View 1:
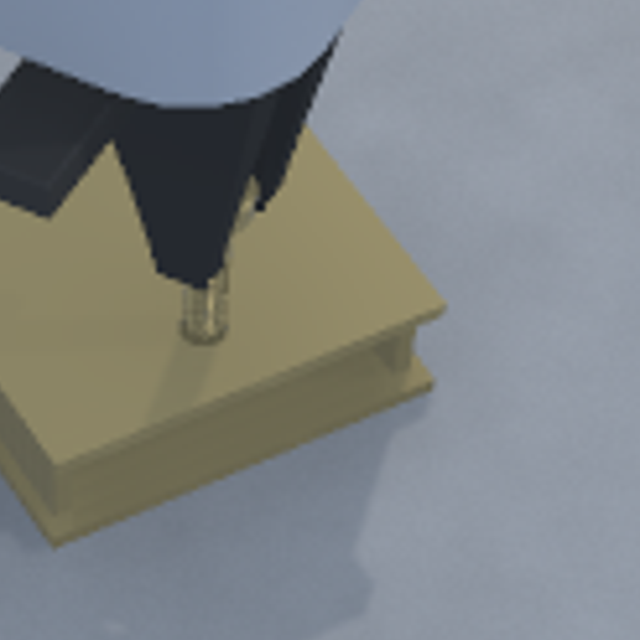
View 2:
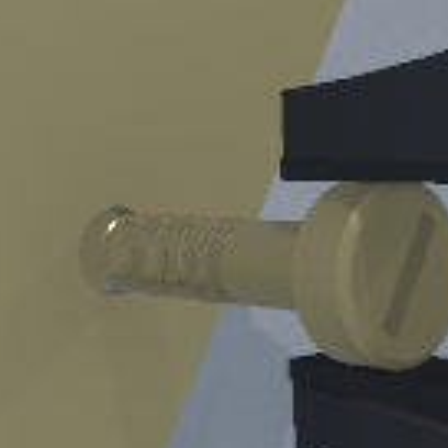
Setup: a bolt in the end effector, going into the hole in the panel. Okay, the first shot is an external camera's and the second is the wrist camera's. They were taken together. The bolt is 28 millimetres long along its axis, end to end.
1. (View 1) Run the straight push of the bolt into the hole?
Yes. It's lined up and straight, so slide it straight in.

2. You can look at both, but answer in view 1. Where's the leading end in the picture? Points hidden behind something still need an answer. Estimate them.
(204, 322)

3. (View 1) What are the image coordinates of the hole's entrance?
(203, 328)

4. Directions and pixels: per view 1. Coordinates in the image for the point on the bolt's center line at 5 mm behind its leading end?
(206, 298)

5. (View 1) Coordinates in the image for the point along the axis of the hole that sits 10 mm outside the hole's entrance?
(207, 280)

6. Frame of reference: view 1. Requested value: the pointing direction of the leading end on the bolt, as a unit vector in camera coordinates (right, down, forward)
[-0.06, 0.53, 0.85]

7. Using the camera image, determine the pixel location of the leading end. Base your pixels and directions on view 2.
(128, 252)

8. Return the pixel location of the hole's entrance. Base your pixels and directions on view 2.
(115, 250)

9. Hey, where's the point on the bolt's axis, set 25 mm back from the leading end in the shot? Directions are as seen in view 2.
(376, 272)

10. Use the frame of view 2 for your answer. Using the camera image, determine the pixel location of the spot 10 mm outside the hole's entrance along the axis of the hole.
(200, 258)

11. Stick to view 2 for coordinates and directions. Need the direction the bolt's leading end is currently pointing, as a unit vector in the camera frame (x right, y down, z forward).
[-0.62, 0.04, 0.78]

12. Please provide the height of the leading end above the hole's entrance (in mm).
1.5 mm

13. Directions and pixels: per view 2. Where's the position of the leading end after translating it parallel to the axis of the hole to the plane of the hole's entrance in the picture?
(116, 251)

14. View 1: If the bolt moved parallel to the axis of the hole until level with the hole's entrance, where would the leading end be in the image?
(203, 328)
